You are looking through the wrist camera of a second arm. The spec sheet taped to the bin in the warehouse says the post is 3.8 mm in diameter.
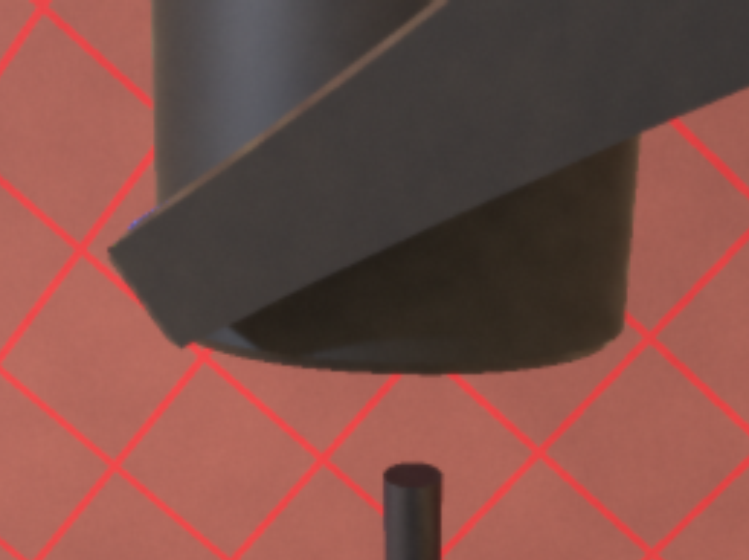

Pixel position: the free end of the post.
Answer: x=412, y=474
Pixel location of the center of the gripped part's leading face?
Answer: x=391, y=326
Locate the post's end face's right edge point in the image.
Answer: x=442, y=474
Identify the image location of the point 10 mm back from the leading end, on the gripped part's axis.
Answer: x=397, y=152
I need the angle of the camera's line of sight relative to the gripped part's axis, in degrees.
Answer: 79
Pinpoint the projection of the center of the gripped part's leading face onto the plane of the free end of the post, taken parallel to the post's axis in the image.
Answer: x=392, y=491
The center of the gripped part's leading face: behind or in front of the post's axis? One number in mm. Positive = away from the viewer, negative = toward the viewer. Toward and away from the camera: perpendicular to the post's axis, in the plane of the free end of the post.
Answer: -2.4
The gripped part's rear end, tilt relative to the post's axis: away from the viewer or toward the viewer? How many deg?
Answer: 10° away
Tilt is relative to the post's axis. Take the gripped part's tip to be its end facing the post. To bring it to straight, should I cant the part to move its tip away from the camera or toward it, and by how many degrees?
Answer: Tip away from the camera, 10°
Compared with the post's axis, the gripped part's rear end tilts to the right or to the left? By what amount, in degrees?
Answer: 2° right
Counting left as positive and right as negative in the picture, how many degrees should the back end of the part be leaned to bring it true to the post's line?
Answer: 2°
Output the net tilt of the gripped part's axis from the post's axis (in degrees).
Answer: 10
